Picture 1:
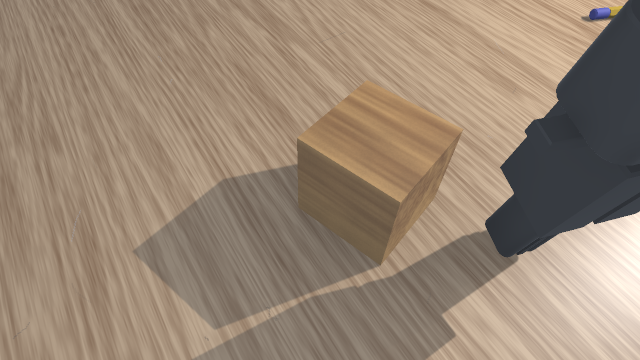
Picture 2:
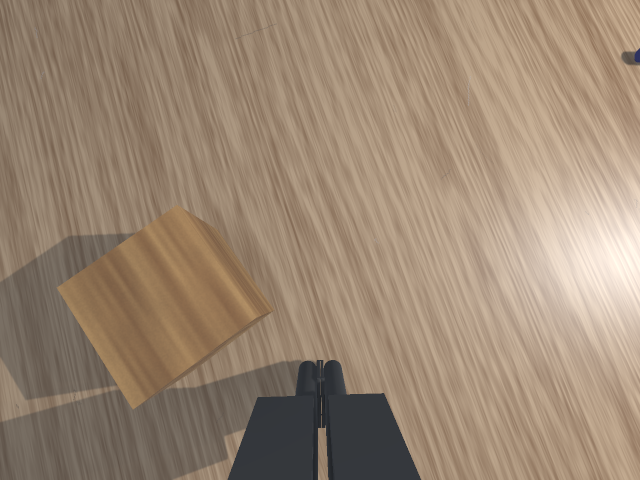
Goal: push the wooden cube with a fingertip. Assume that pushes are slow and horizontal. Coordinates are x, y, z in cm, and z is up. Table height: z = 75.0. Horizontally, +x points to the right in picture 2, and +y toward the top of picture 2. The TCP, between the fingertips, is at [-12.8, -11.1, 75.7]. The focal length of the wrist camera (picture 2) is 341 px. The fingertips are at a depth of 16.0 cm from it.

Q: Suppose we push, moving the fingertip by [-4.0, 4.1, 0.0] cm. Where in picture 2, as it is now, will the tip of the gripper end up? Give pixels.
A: [238, 292]

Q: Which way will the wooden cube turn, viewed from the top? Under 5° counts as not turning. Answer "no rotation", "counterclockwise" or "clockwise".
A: counterclockwise

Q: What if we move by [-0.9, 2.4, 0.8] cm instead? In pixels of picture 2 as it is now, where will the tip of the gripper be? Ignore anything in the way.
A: [301, 330]

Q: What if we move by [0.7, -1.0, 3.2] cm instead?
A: [341, 432]

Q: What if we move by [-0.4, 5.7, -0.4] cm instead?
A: [313, 261]
